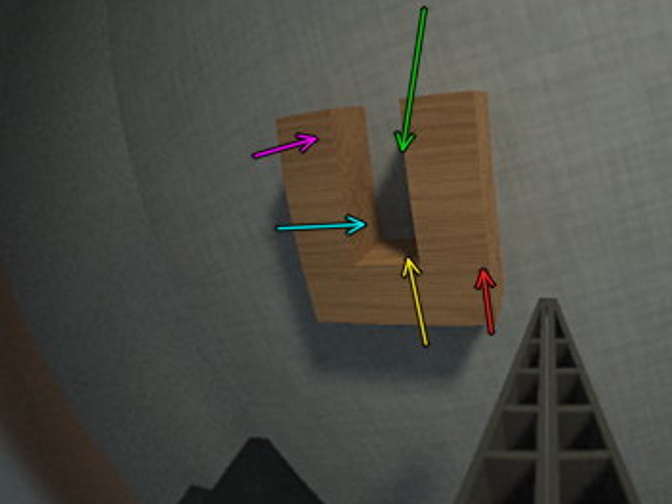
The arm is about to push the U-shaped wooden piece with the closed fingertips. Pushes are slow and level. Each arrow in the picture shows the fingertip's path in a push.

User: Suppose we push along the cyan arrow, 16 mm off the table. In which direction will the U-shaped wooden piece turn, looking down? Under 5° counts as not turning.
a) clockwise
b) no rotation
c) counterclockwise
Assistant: b
